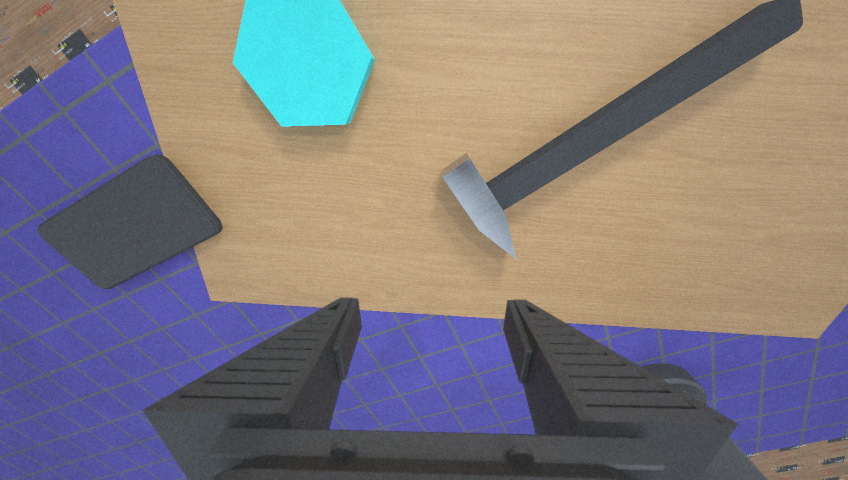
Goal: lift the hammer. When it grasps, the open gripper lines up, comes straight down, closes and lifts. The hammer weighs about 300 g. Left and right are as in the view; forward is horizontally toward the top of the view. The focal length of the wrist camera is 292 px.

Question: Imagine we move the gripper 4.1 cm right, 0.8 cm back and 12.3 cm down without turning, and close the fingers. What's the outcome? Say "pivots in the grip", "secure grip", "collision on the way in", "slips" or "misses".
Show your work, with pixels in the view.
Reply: Open fingertips: (449, 216) and (521, 216)
Their height above the table: 1.1 cm
Way in: clear.
The fingers overlap it by 1.1 cm from their tips.
Width at the pads: 3.1 cm
Once gripped, the pads press on it about 5° from head-on.
Weight: about 300 g
Center of mass: (495, 193), 1.9 cm horizontally from the middle of where it's gripped
The pads can hold that.
Answer: secure grip

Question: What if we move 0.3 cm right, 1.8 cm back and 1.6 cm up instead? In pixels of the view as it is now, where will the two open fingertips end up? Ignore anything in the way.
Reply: (363, 383) and (517, 386)

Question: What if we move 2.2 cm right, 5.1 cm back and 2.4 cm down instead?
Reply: (420, 358) and (525, 360)
